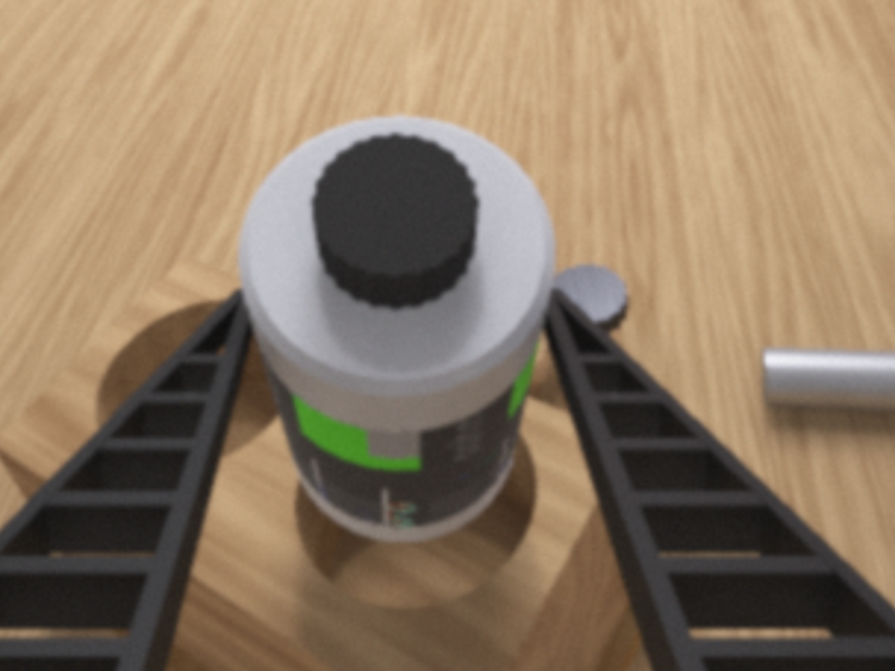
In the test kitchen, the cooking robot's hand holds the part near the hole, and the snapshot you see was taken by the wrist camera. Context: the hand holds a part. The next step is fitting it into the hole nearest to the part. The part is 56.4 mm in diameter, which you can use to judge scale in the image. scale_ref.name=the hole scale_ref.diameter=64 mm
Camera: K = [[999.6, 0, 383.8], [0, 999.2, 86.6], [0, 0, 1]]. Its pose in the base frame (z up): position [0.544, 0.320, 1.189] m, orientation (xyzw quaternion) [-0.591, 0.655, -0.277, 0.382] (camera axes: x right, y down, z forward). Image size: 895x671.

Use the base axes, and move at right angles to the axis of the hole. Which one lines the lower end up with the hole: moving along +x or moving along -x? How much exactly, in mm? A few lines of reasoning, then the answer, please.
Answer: Move right ≈ -1.1 mm, along [0.19, -0.98, 0.00]
Move farther from the camera ≈ 0.0 mm, along [0.98, 0.19, 0.00]
x: -1.1 × 0.19 + 0.0 × 0.98 = -0.2 mm
=> 0.2 mm -x

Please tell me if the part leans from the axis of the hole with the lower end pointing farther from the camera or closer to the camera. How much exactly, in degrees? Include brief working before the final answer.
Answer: Lower end at [402, 423]
50 mm back along its center line: [399, 335]
If it were straight, that would be at [365, 280]
The difference has a component of 53.8 px closer to the camera
At about 3.42 px/mm, that's 53.8 / 3.42 = 15.7 mm
Its upper end leans asin(15.7 / 50) = 18° that way, so its lower end points farther from the camera
=> 18 deg farther

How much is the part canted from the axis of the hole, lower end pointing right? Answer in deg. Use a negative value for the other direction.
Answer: -5

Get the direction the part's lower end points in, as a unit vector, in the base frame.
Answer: [0.29, 0.14, -0.95]

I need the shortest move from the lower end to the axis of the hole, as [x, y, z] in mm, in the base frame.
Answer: [-0.3, 1.1, 0.0]
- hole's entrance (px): [414, 486]
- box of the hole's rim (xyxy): [294, 386, 536, 607]
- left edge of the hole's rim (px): [295, 520]
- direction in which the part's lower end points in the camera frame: [0.03, 0.63, 0.78]
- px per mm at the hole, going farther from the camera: 3.4
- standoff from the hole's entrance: 25.7 mm
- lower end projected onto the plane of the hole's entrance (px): [418, 484]
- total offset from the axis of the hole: 1.1 mm
